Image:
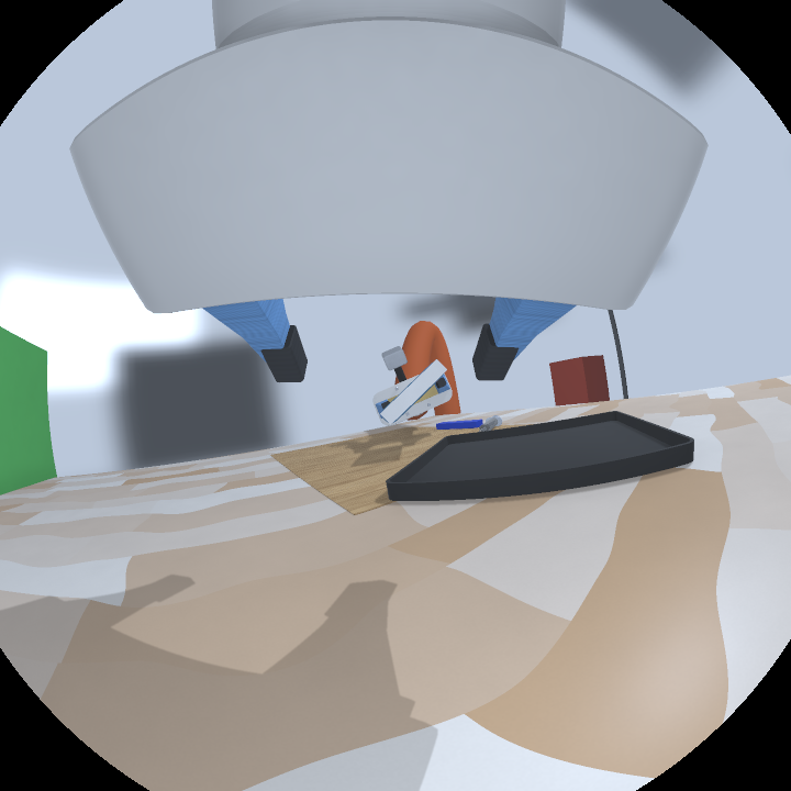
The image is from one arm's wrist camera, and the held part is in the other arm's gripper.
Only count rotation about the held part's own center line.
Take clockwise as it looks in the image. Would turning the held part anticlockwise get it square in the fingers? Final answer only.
No

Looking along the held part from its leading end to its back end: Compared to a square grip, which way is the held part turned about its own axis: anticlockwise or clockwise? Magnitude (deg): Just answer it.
21 degrees anticlockwise

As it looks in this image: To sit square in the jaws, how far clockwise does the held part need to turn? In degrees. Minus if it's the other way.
21

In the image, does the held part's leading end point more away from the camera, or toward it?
Toward
